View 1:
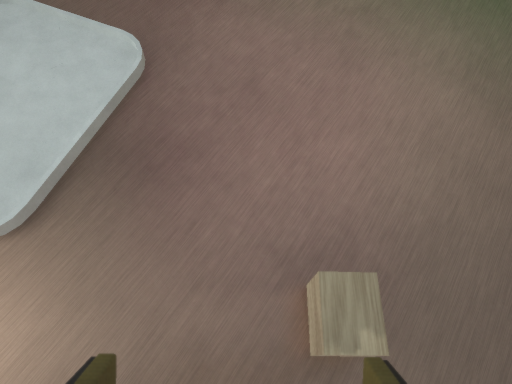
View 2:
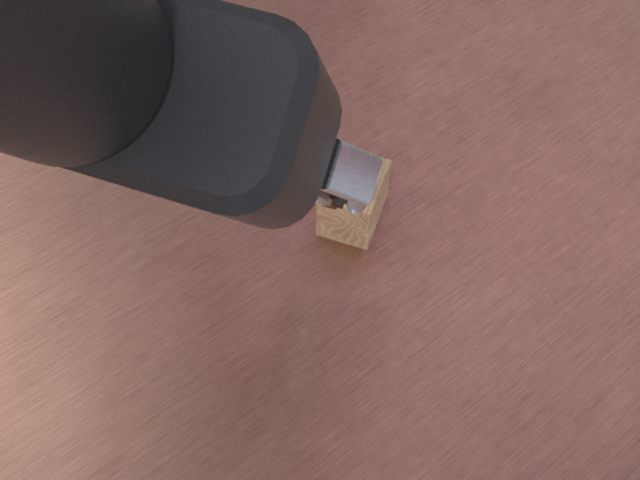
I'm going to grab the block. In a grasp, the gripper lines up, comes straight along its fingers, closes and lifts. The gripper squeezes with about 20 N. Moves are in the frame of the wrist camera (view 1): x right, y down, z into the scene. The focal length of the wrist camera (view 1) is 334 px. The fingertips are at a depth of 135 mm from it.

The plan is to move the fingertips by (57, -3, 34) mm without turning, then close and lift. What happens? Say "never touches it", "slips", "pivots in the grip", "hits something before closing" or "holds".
holds

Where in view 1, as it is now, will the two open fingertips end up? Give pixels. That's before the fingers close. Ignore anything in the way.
(259, 331) and (453, 334)

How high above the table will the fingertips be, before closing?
34 mm

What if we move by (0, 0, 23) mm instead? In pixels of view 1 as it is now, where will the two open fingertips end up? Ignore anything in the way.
(137, 348) and (347, 351)

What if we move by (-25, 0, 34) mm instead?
(95, 337) and (292, 340)

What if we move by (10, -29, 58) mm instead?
(177, 268) and (348, 272)
